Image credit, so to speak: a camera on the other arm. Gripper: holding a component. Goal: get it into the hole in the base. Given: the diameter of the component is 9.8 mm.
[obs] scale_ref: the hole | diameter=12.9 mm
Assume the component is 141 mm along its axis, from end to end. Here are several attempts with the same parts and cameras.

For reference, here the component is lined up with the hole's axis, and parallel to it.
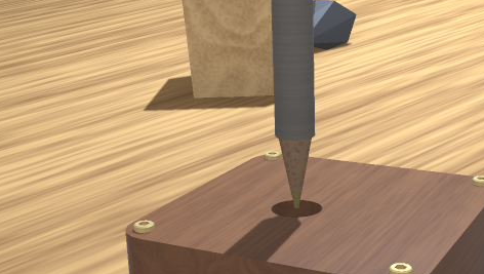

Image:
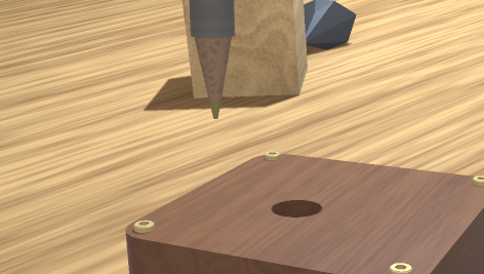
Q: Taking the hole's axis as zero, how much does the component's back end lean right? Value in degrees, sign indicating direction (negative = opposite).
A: +1
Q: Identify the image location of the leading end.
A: [215, 118]
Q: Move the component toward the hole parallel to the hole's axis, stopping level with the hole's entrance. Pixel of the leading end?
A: [221, 227]

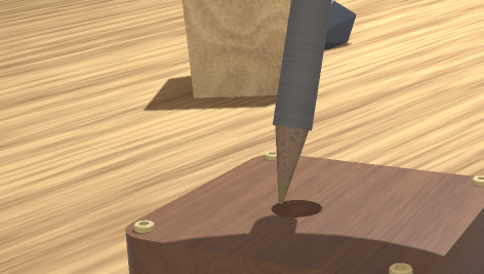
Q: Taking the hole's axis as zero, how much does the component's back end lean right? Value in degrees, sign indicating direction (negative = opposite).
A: +10
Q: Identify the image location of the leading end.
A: [280, 203]
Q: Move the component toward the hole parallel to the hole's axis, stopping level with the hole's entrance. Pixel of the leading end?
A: [281, 213]

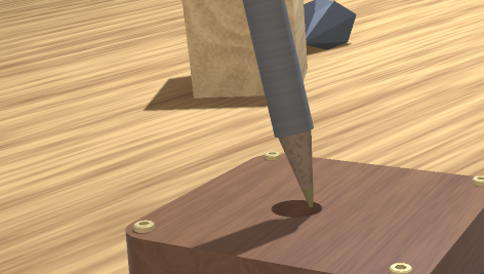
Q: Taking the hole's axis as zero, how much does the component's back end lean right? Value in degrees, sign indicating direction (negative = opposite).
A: -12
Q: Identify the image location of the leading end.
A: [311, 206]
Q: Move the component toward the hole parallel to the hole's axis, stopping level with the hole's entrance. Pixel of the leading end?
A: [311, 213]

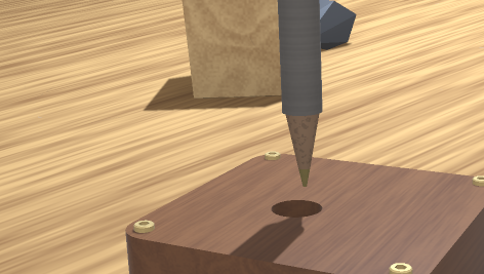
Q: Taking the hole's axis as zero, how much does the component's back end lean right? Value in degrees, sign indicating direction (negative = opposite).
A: -1
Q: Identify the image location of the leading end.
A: [304, 186]
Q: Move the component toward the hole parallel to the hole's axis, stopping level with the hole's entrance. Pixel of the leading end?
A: [305, 209]

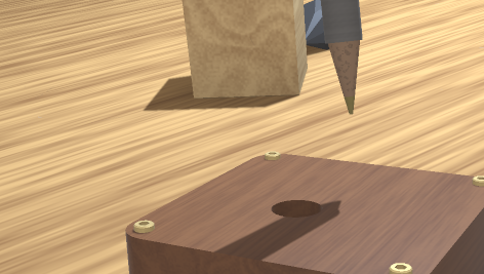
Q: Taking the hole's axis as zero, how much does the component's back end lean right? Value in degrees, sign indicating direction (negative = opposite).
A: -5
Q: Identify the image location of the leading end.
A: [351, 114]
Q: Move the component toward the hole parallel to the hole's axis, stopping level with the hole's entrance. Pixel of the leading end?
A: [351, 187]

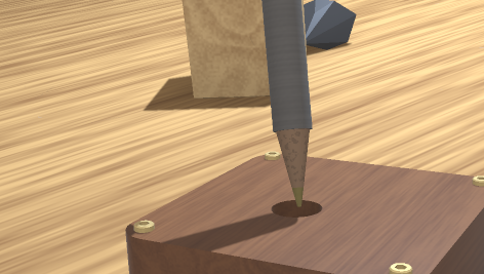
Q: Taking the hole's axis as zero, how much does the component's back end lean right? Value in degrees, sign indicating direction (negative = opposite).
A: -4
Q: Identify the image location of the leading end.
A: [299, 206]
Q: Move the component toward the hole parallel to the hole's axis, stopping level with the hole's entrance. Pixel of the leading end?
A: [299, 213]
